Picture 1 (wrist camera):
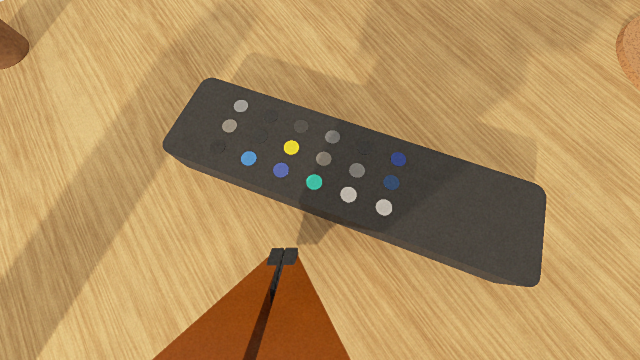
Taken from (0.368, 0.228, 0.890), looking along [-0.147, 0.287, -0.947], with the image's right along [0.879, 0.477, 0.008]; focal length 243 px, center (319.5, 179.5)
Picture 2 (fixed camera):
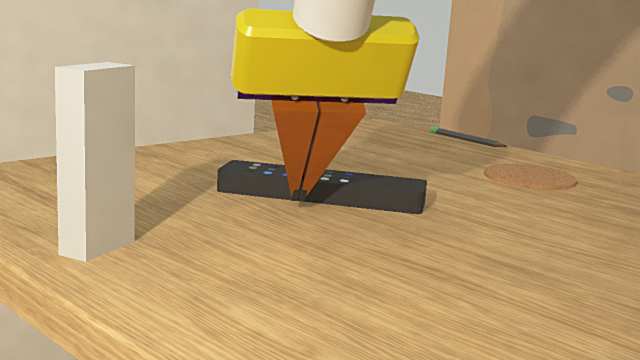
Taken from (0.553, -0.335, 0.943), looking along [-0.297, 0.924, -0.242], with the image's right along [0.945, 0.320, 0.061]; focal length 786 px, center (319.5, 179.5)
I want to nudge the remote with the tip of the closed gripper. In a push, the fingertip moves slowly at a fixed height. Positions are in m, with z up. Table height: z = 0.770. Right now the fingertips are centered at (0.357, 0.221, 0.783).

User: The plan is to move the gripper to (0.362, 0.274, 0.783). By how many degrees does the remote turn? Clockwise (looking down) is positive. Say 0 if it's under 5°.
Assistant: 0
